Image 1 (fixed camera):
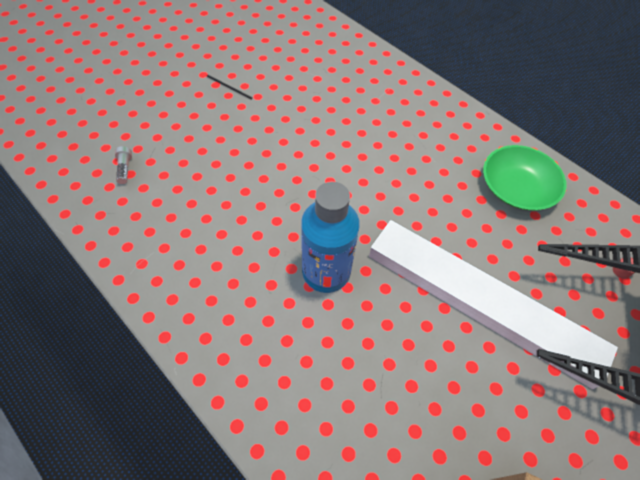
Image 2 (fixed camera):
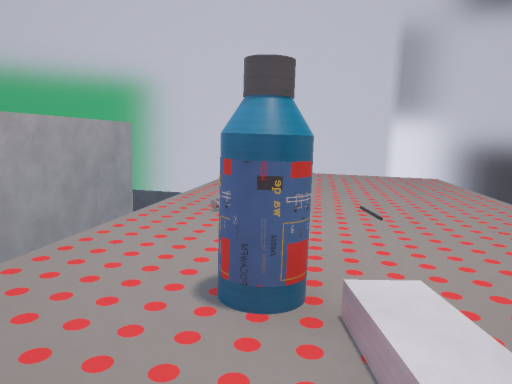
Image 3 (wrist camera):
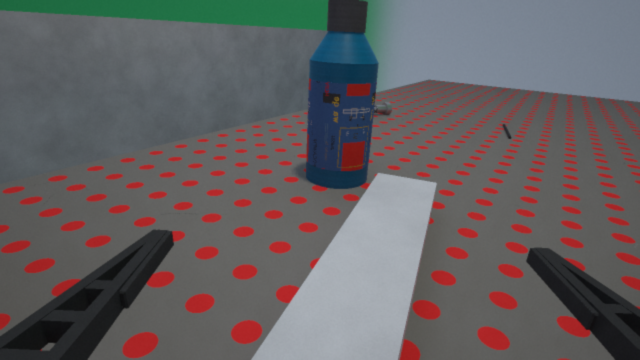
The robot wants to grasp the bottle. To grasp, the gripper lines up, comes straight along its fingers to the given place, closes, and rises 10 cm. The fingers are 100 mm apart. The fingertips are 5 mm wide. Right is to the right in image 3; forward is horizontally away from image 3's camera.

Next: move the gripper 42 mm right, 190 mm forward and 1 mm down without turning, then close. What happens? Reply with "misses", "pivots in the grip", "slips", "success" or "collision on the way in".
collision on the way in

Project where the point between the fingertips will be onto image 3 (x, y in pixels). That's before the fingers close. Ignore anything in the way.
[384, 115]
